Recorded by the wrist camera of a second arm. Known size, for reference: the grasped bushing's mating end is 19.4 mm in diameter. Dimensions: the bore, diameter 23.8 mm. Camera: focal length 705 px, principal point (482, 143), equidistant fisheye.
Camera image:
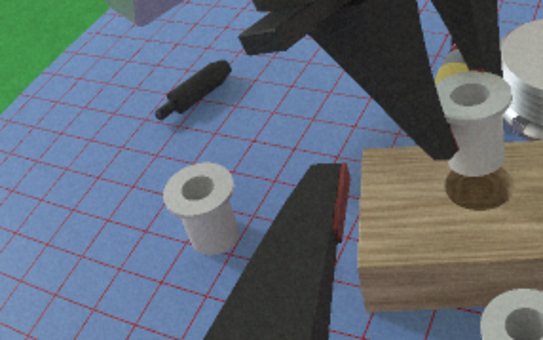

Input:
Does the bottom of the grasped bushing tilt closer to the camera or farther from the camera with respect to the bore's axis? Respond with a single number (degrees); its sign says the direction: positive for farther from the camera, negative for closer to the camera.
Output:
-3
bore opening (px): (479, 185)
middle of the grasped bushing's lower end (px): (476, 157)
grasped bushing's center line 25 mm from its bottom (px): (470, 95)
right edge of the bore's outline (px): (514, 185)
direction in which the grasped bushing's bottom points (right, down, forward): [0.07, 0.77, 0.63]
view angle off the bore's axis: 45 degrees
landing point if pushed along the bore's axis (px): (475, 181)
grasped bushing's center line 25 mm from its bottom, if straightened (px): (477, 97)
